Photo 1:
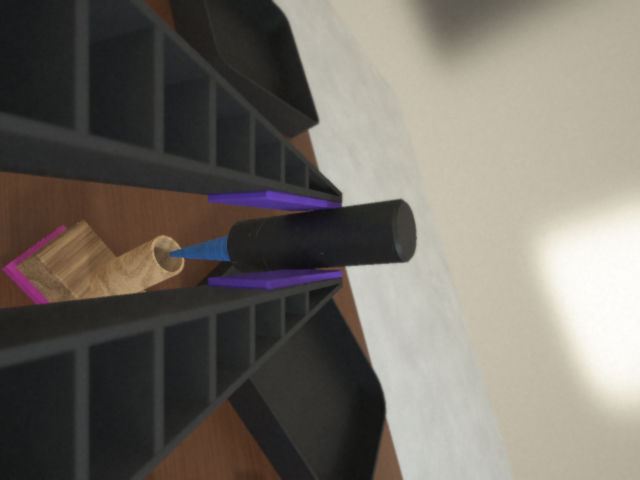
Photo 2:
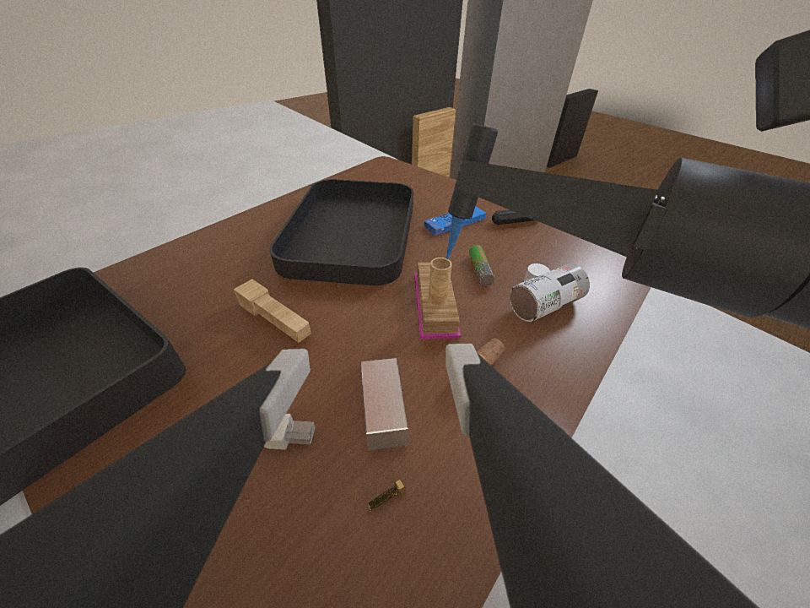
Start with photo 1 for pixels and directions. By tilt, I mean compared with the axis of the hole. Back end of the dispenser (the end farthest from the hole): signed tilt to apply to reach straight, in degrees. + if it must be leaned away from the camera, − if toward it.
7.9°
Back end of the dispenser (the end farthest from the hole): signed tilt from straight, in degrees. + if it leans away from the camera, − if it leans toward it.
-7.9°
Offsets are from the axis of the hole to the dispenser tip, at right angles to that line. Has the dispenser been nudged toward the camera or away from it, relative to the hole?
Toward it
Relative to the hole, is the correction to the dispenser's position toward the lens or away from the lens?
Away from the lens
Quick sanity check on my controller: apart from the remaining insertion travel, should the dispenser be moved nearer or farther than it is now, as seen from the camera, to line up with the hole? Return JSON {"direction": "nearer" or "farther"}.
{"direction": "farther"}
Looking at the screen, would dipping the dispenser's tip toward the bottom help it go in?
Yes
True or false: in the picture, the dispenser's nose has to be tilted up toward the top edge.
False
